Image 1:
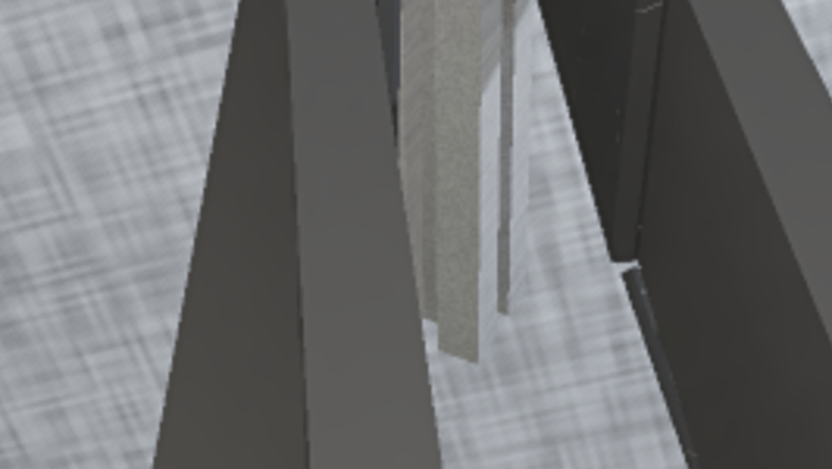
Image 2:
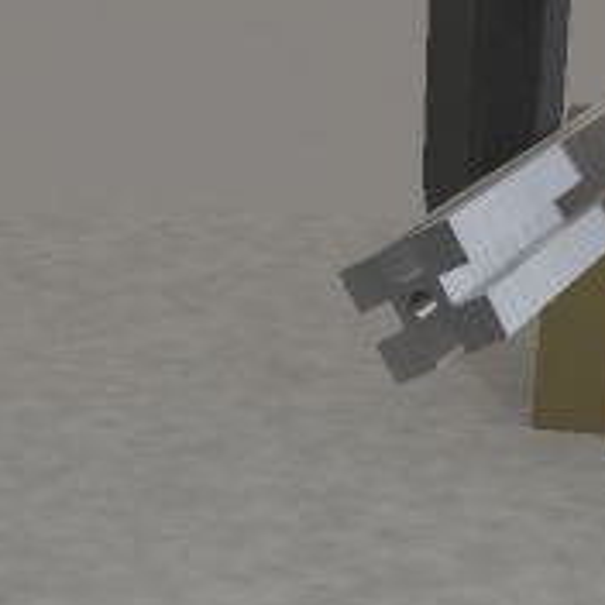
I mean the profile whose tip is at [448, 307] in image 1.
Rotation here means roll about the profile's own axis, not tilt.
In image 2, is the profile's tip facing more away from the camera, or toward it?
Toward

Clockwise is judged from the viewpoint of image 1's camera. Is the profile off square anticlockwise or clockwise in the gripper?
Clockwise

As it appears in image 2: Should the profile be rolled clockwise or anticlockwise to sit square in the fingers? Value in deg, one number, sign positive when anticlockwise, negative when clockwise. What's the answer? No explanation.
-31.2

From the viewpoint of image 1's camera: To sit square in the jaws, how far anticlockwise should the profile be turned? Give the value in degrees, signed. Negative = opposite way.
+31.2
